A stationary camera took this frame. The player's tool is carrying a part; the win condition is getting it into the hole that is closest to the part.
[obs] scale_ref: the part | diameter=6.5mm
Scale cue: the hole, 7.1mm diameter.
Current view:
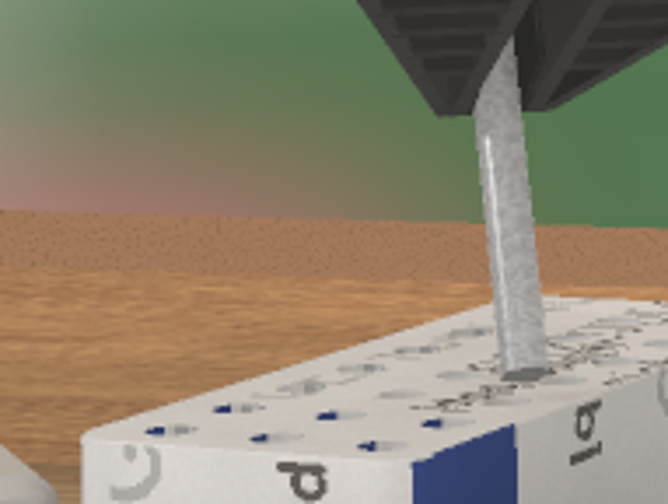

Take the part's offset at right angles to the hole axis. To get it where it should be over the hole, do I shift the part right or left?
left

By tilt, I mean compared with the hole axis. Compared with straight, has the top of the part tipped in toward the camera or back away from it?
It has tipped 27.0 degrees back away from the camera.

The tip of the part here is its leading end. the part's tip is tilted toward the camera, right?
yes

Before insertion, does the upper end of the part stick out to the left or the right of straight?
left
